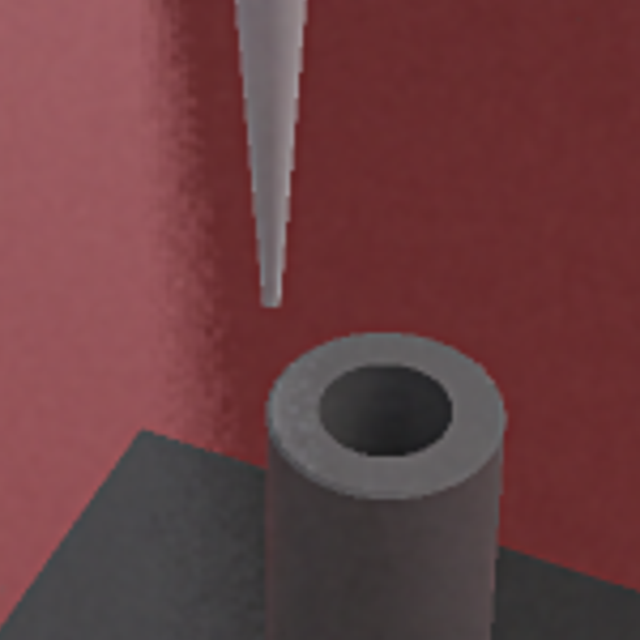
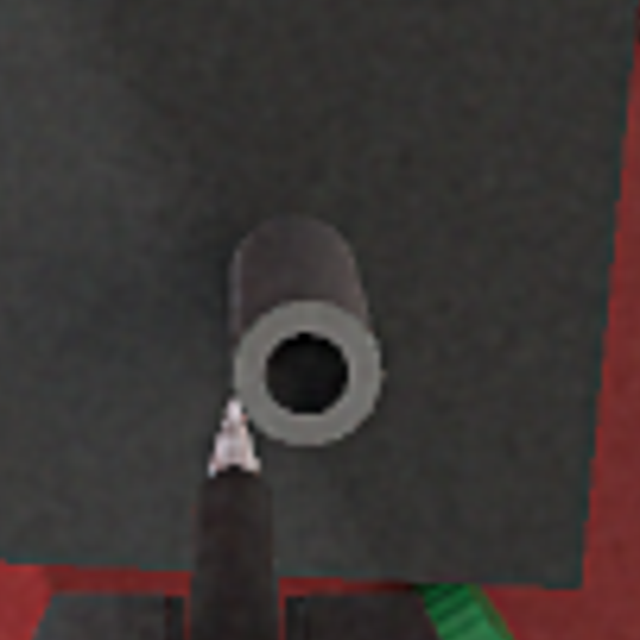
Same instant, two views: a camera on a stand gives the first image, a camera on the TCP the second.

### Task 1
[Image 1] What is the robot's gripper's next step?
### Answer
Move the gripped object 8.8 mm to the right and 1.8 mm nearer to the camera. Then slide it straight in.
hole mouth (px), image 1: (385, 410)
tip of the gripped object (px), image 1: (271, 302)
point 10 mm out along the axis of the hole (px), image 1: (388, 313)
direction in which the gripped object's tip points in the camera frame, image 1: [-0.01, 0.74, 0.67]
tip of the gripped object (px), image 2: (233, 404)
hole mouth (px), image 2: (306, 374)
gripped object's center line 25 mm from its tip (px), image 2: (233, 460)
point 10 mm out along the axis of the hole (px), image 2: (309, 394)
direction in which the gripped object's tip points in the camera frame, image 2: [0.00, -0.29, 0.96]
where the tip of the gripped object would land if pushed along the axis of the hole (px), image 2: (233, 385)
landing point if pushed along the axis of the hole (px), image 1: (271, 391)
